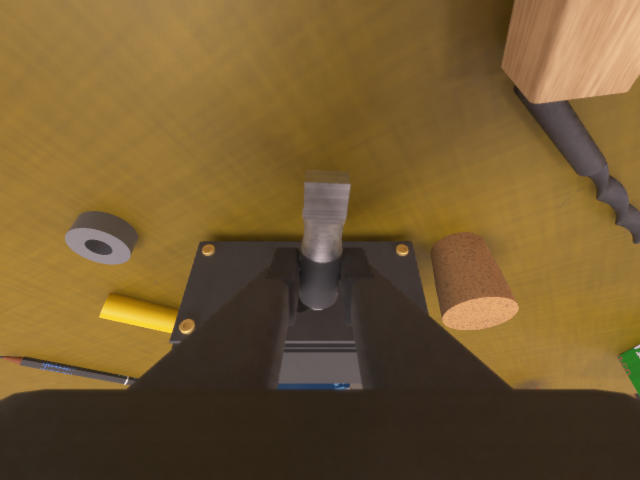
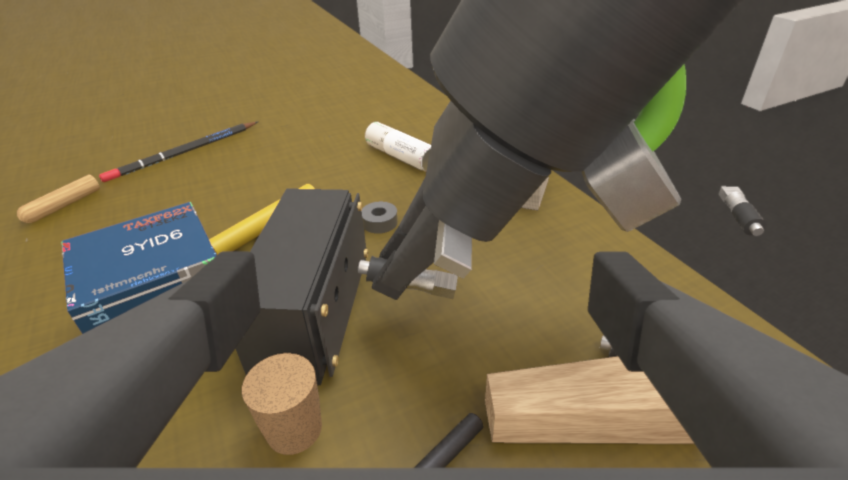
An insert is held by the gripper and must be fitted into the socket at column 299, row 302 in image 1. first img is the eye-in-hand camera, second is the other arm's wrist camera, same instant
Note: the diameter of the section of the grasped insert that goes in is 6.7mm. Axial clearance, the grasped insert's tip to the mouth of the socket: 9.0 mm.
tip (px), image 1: [317, 302]
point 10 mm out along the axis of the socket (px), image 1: [298, 288]
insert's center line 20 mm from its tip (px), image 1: [320, 261]
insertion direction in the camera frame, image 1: [0.00, 0.64, 0.77]
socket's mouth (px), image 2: [346, 264]
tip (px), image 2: [359, 266]
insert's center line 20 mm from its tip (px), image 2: [398, 274]
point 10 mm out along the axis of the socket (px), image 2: [364, 265]
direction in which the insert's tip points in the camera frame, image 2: [-0.98, -0.21, 0.02]
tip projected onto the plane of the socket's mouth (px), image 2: [342, 265]
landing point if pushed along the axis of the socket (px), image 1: [317, 314]
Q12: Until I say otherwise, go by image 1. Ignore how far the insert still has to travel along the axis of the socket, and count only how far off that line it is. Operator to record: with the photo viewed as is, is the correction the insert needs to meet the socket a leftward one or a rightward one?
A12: Leftward
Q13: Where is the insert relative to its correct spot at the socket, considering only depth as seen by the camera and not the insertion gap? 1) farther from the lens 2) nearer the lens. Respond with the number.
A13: 2
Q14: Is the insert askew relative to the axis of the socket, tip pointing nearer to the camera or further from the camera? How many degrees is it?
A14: 10 degrees nearer
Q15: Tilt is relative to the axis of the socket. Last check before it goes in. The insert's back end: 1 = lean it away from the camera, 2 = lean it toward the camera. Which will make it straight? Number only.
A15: 2
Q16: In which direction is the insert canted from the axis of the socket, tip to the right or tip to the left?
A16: left
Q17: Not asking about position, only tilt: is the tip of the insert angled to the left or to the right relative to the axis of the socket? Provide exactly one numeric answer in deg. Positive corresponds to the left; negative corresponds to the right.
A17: 4
